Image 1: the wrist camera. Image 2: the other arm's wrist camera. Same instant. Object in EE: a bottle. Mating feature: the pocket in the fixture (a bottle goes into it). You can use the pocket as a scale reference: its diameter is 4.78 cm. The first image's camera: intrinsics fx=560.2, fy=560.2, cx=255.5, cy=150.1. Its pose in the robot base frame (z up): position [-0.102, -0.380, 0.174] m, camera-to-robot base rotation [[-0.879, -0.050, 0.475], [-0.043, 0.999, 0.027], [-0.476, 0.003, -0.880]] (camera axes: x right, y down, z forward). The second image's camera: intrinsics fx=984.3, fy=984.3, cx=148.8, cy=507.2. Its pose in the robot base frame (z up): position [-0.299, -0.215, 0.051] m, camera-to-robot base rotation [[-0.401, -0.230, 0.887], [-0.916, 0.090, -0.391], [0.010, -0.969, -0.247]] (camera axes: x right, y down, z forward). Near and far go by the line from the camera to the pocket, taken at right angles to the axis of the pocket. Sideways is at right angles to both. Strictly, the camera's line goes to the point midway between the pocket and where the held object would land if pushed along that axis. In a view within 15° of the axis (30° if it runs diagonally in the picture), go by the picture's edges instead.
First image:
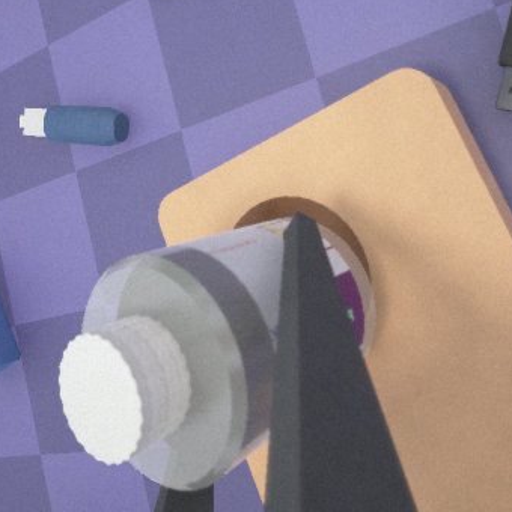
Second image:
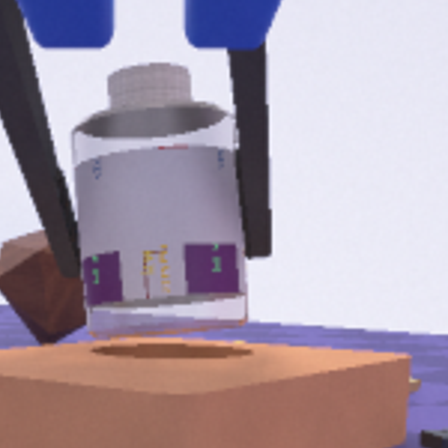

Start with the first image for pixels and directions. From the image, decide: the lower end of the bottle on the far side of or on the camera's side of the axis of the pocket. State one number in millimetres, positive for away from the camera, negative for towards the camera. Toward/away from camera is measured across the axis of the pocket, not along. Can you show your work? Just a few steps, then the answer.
The first image: leading end at (301, 298), pocket at (291, 277)
The second image: leading end at (169, 332), pocket at (172, 350)
Let g be the gap along the axis, d the offset away from the first image's camera, and s the offset downward in the first image
s ≈ 6.5 mm
In the first image it looks 0.0 mm out along the axis: 0.47 g + 0.88 d - 0.04 s = 0.0
In the second image it looks 5.1 mm out along the axis: 1.0 g + 0.05 d - 0.08 s = 5.1
Solving: g = 5.8 mm, d = -2.8 mm
Answer: -2.8

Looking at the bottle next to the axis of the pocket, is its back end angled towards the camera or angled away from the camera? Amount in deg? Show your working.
If it were straight, the bottle would be seen about 28° from end-on
It's seen about 36° from end-on
Its back end leans 36 - 28 = 8° away from the camera, so its leading end points towards the camera
Answer: away, 8°
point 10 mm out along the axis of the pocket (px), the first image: (276, 284)
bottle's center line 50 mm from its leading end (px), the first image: (175, 360)
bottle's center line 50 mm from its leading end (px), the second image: (154, 150)
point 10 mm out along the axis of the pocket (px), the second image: (172, 316)
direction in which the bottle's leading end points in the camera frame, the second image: [0.08, 0.99, 0.15]
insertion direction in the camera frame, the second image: [-0.01, 0.97, 0.25]
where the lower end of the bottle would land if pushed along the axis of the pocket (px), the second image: (168, 353)
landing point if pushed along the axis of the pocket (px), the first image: (309, 293)
